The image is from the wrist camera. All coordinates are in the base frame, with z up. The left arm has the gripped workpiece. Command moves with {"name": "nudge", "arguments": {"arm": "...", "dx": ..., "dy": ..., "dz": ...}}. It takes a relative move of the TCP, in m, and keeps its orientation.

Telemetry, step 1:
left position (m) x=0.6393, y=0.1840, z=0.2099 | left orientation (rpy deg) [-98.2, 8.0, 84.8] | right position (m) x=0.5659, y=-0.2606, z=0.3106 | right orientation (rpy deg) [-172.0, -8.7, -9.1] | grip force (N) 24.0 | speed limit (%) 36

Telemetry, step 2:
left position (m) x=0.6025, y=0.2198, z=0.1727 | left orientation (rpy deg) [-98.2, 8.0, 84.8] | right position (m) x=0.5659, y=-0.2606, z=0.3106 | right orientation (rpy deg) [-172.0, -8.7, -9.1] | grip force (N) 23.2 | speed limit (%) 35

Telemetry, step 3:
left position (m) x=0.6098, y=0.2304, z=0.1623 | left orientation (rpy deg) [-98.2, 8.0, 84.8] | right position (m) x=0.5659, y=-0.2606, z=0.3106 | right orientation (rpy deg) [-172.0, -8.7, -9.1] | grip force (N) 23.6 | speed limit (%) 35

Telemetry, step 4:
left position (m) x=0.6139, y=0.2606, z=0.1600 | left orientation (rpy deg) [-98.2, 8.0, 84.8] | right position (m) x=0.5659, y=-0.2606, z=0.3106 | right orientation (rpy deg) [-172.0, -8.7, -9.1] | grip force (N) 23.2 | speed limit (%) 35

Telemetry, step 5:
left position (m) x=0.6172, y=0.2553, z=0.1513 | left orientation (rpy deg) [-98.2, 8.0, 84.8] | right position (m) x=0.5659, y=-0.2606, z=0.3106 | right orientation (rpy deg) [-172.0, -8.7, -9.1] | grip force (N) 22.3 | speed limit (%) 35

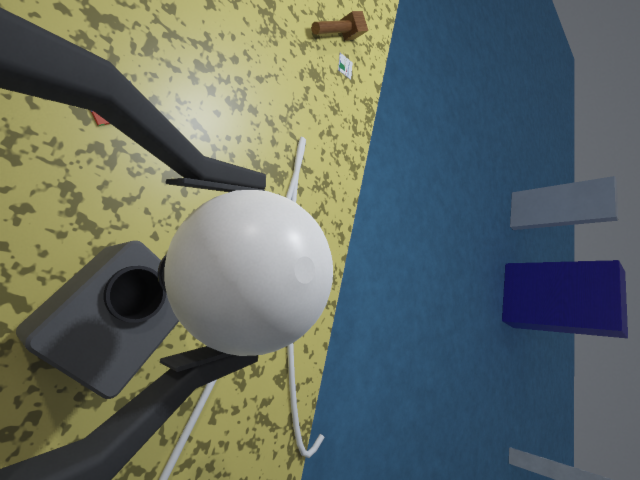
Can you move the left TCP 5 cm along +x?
{"name": "nudge", "arguments": {"arm": "left", "dx": 0.0500, "dy": 0.0000, "dz": 0.0000}}
